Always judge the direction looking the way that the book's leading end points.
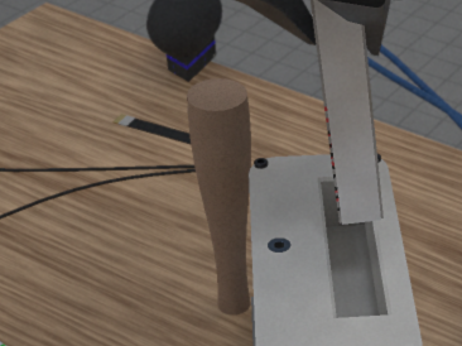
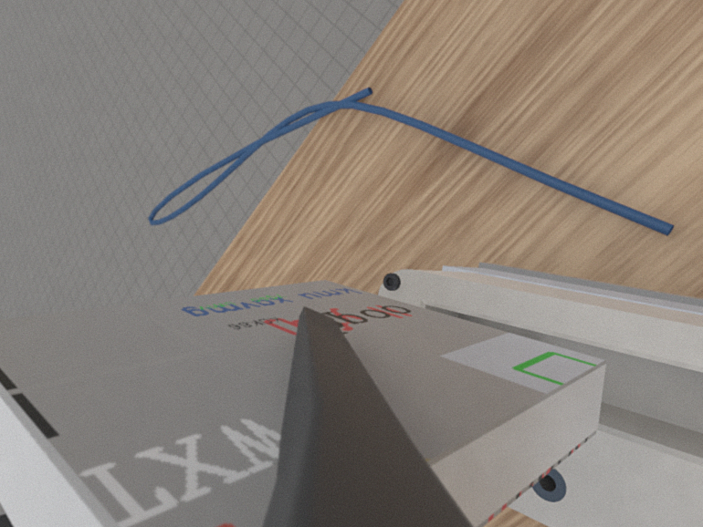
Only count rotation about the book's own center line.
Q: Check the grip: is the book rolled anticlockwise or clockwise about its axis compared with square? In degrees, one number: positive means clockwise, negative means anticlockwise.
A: -19
